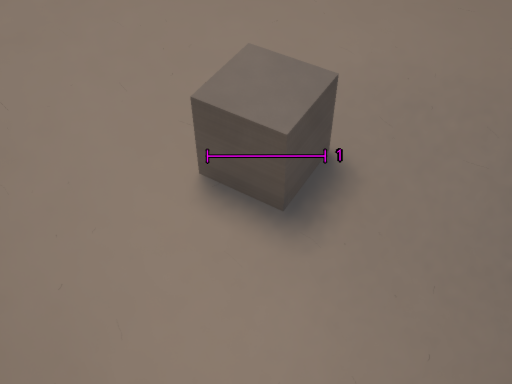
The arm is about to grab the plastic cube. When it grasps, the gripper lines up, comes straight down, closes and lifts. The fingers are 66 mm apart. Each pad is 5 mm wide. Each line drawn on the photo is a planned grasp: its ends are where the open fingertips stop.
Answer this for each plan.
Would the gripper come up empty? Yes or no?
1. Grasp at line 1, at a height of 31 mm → Yes
